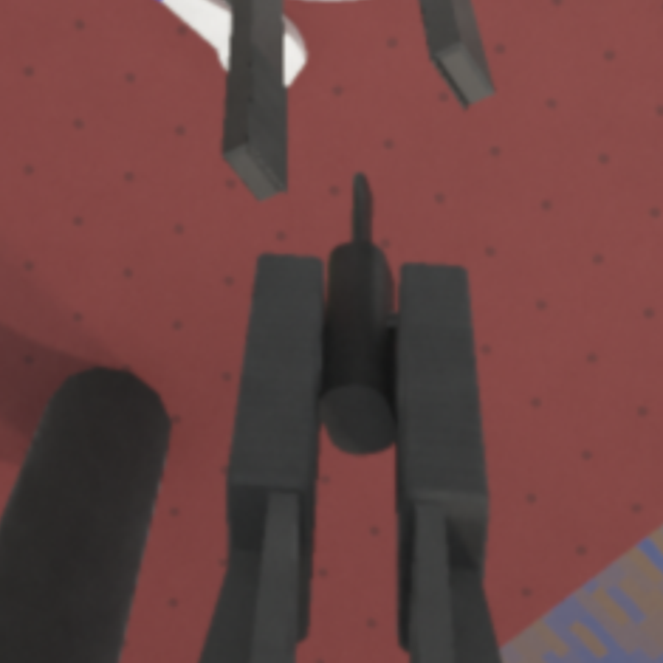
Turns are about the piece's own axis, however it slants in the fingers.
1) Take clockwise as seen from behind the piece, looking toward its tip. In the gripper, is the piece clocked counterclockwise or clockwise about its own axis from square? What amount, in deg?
counterclockwise, 18°
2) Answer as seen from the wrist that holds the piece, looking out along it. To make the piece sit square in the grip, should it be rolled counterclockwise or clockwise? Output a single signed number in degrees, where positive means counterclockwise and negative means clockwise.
-18
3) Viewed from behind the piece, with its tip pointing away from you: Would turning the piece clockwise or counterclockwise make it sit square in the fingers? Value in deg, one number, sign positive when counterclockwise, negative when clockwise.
-18
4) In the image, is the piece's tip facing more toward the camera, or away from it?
away
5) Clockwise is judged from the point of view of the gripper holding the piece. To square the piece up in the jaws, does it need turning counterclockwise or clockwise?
clockwise
